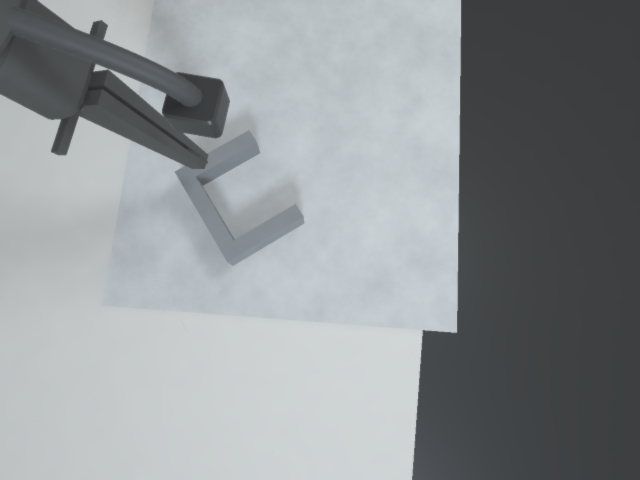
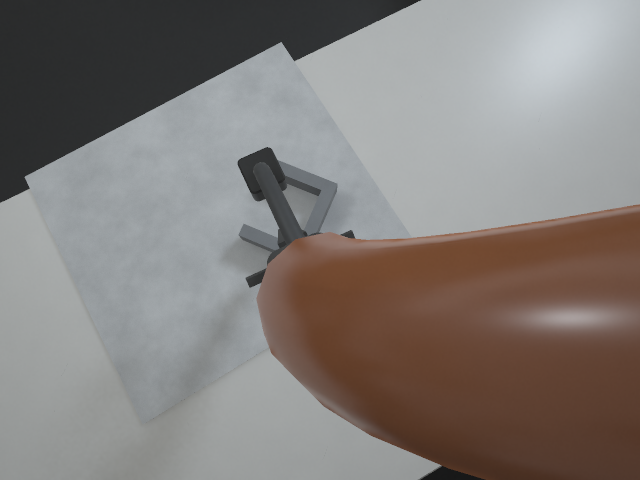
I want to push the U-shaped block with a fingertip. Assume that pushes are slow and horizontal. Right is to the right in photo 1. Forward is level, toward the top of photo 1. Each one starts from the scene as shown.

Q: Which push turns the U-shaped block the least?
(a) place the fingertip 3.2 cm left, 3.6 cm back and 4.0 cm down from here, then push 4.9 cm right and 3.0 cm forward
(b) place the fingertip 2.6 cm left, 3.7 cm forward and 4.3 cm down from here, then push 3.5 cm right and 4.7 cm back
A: (b)

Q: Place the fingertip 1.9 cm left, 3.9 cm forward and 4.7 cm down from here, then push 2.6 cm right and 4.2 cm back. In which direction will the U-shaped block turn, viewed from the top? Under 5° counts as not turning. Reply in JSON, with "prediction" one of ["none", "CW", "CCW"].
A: {"prediction": "none"}

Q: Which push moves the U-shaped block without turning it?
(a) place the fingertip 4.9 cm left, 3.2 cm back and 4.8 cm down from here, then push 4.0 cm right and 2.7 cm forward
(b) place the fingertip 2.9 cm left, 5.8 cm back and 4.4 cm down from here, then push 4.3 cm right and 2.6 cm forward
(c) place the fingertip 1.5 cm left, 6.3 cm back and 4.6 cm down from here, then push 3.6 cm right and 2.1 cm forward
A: (b)

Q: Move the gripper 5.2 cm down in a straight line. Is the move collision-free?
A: No.
